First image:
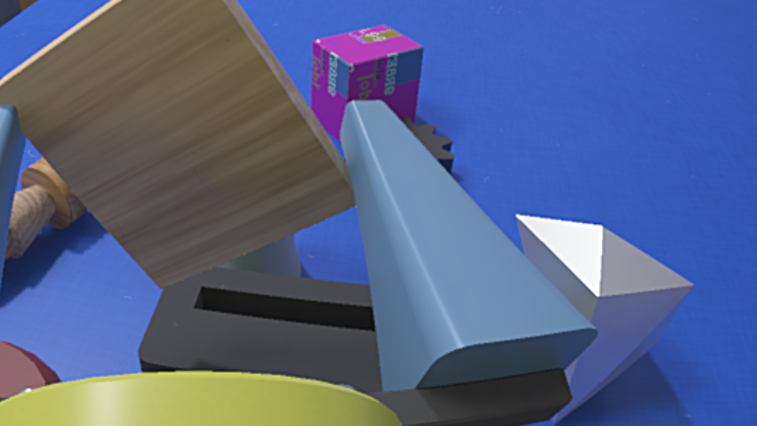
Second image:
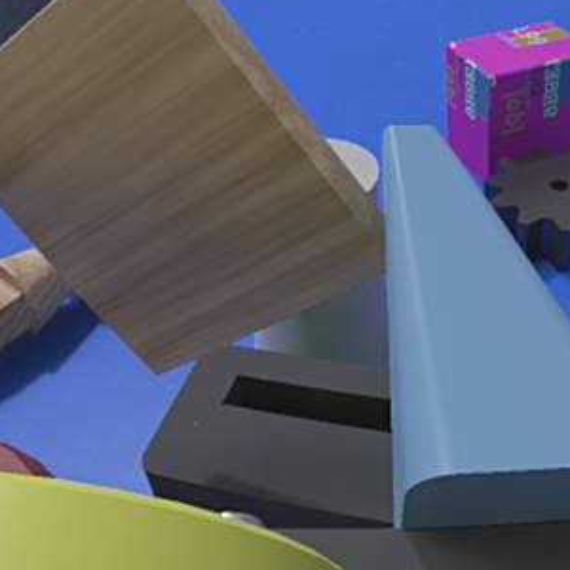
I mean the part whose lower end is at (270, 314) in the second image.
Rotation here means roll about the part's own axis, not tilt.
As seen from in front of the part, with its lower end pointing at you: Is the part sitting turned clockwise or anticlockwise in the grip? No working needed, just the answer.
anticlockwise
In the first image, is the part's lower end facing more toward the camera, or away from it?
away
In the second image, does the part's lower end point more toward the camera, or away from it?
away
